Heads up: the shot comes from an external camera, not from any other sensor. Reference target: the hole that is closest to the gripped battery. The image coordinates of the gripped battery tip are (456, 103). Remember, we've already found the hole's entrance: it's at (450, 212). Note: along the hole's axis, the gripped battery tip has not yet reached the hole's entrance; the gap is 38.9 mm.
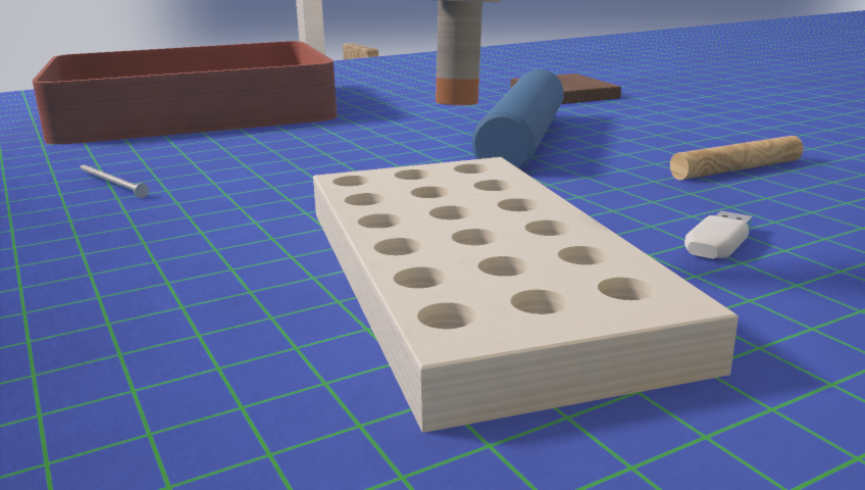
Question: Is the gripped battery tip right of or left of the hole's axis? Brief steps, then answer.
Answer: Bottom at (456, 103), hole at (450, 212)
Gap along the axis ≈ 38.9 mm
Pushed straight in, it lands at (457, 213)
Its miss has a component of 7.2 px right
Scale that way ≈ 2.83 px/mm
Offset = 7.2 / 2.83 = 2.5 mm
Answer: Right

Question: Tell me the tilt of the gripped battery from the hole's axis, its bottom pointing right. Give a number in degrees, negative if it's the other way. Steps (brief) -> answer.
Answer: Bottom at (456, 103)
30 mm back along its center line: (460, 9)
If it were straight, that would be at (456, 9)
The difference has a component of 4.1 px right
At about 3.11 px/mm, that's 4.1 / 3.11 = 1.3 mm
Its top leans asin(1.3 / 30) = 2° that way, so its bottom points left
Answer: -2

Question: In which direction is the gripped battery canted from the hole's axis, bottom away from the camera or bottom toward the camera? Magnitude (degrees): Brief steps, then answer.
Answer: If it were straight, the gripped battery would be seen about 79° from end-on
It's seen about 84° from end-on
Its top leans 84 - 79 = 5° away from the camera, so its bottom points toward the camera
Answer: Toward, 5°

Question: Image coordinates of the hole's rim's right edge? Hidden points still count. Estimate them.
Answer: (472, 212)

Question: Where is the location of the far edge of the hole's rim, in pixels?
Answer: (450, 205)

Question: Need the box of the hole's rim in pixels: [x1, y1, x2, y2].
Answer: [429, 205, 472, 219]

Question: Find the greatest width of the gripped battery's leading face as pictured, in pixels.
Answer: 43 px

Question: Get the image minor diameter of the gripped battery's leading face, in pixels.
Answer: 5 px

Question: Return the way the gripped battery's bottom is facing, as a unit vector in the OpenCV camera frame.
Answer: [-0.02, 0.96, 0.29]

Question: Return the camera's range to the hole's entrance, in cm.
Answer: 27.7 cm
